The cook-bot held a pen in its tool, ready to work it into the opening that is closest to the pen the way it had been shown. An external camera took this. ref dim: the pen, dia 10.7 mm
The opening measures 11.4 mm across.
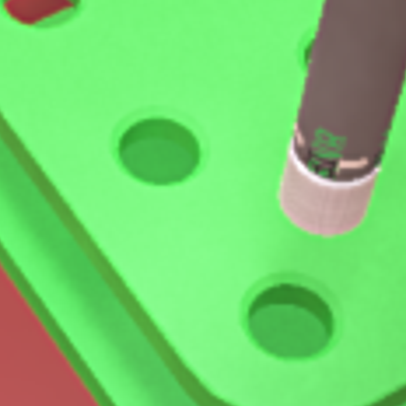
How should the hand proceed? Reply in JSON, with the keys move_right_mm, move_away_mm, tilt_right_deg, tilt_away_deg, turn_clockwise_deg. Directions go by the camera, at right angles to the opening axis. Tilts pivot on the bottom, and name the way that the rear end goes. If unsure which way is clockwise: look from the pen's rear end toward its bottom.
{"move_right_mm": -0.2, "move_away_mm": 0.1, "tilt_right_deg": 0, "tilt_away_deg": 0, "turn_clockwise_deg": 0}
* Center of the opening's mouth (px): (292, 316)
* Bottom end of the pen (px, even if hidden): (322, 202)
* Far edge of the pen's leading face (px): (329, 174)
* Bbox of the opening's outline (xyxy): [248, 279, 335, 354]
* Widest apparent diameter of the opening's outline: 89 px
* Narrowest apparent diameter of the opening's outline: 74 px
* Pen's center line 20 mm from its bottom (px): (348, 104)
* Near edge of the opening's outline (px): (282, 352)
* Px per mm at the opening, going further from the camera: 6.6
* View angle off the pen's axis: 35°
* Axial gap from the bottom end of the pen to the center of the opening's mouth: 26.6 mm
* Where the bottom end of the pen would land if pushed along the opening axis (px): (293, 317)
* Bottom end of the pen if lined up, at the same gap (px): (321, 201)
